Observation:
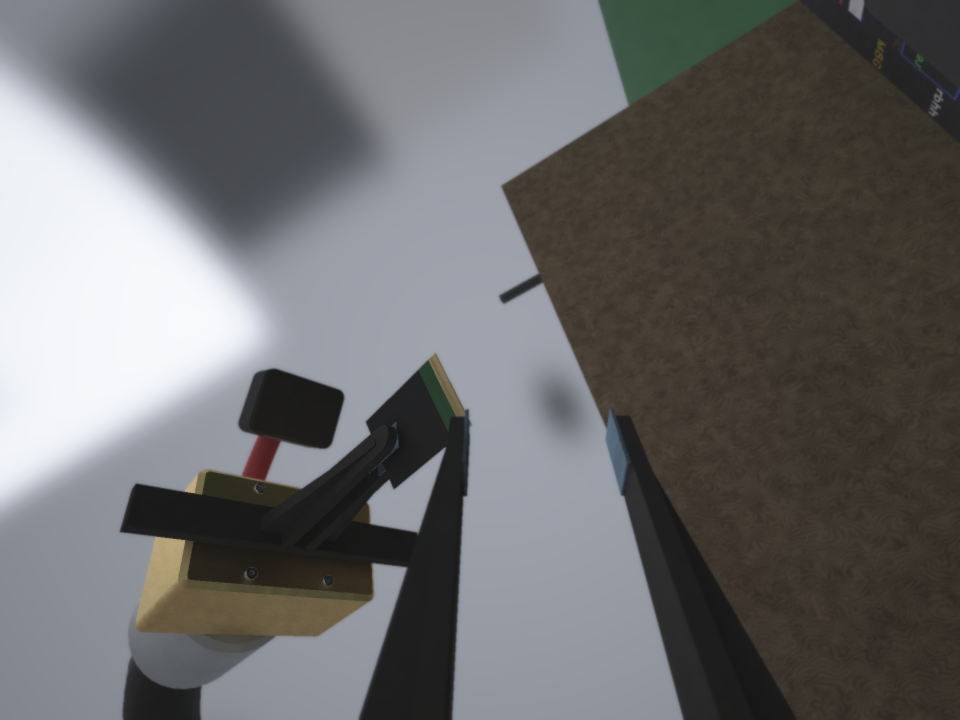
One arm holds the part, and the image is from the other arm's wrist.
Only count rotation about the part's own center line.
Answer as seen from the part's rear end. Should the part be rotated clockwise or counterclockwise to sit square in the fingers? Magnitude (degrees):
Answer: Counterclockwise, 21.4°
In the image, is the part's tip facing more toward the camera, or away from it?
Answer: Toward
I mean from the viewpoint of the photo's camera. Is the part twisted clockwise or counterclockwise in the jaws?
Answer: Counterclockwise
